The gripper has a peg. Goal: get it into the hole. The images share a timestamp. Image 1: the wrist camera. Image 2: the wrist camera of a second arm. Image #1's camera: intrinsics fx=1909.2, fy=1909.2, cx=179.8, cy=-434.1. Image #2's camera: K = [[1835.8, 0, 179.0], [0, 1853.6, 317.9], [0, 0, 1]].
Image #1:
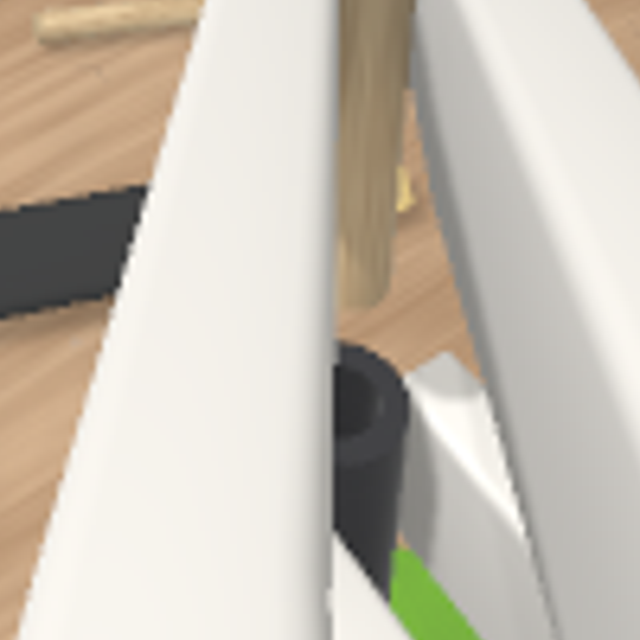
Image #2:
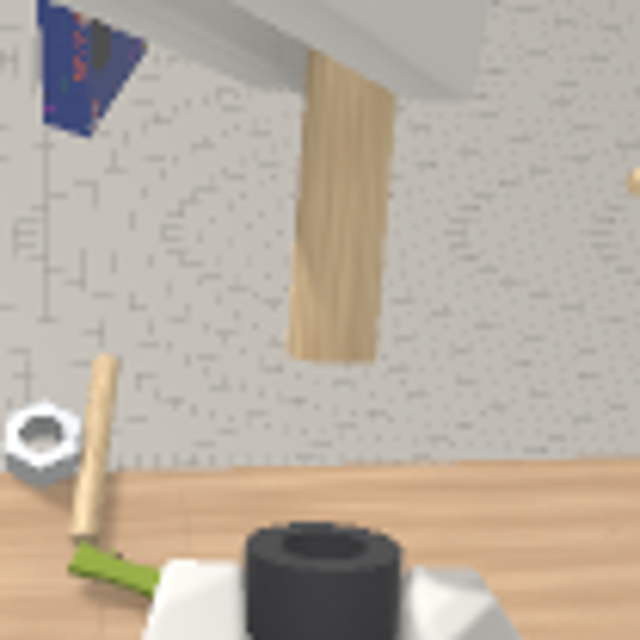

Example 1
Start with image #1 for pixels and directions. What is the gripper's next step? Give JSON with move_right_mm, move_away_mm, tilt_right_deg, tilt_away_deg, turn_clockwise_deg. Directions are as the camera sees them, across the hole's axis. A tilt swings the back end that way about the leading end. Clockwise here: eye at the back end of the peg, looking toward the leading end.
{"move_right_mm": 0.0, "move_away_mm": 0.1, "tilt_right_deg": 0, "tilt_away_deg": -4, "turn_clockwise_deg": 0}
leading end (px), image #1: (348, 278)
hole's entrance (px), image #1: (337, 400)
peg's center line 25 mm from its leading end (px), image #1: (365, 49)
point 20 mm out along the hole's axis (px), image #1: (350, 246)
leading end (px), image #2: (331, 357)
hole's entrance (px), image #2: (323, 545)
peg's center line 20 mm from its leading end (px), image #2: (349, 111)
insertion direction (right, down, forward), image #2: [-0.03, 0.98, 0.18]
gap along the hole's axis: 16 mm
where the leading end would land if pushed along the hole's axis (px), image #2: (323, 545)
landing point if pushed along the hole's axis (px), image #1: (337, 401)
